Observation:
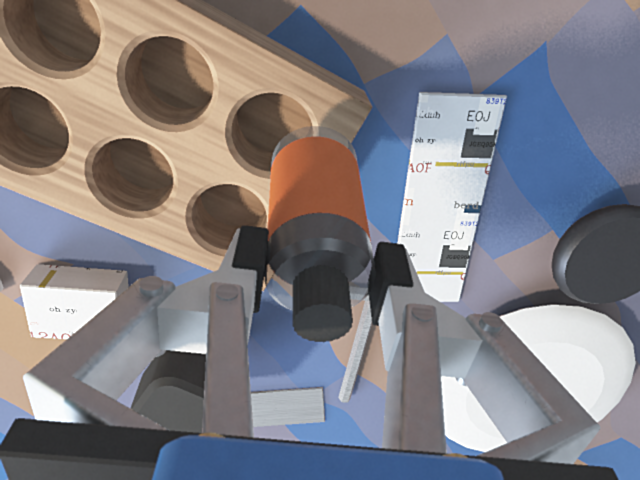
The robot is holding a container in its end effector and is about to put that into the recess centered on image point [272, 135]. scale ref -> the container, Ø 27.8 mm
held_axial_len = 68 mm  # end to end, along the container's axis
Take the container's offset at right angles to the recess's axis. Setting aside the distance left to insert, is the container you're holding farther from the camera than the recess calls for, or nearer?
Farther
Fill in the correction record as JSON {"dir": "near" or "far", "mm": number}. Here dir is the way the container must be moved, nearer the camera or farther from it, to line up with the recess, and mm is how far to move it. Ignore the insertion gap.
{"dir": "near", "mm": 3}
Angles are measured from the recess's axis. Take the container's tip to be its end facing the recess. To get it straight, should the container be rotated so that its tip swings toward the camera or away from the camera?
Away from the camera
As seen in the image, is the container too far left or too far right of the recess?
Too far right
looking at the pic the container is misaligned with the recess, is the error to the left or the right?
to the right
